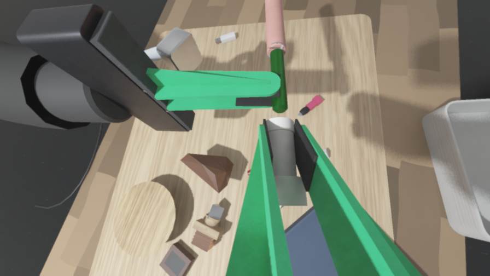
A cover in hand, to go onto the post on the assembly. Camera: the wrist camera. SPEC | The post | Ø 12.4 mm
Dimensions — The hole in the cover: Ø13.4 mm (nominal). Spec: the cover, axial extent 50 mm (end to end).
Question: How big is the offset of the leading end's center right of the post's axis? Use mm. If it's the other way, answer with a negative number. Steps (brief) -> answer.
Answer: Leading end at x=278, y=123, post at x=280, y=110
Gap along the axis ≈ 20.8 mm
Pushed straight on, it lands at x=276, y=95
Its miss has a component of 2.7 px left
Scale that way ≈ 1.37 px/mm
Offset = 2.7 / 1.37 = 2.0 mm
Answer: -2.0
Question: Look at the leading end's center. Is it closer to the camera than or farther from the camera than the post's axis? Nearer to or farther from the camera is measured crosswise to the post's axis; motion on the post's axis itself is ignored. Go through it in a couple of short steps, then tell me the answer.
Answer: Leading end at x=278, y=123, post at x=280, y=110
Gap along the axis ≈ 20.8 mm
Pushed straight on, it lands at x=276, y=95
Its miss has a component of 15.2 px closer to the camera
Scale that way ≈ 0.69 px/mm
Offset = 15.2 / 0.69 = 22.0 mm
Answer: closer
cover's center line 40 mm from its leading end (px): x=281, y=187
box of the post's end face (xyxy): [275, 108, 285, 113]
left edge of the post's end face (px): x=275, y=111
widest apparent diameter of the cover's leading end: 31 px
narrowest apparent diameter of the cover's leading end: 12 px
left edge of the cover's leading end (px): x=263, y=124
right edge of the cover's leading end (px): x=293, y=122
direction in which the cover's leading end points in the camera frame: [0.01, -0.94, 0.34]
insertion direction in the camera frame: [0.01, -0.94, 0.34]
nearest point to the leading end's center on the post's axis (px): x=281, y=135
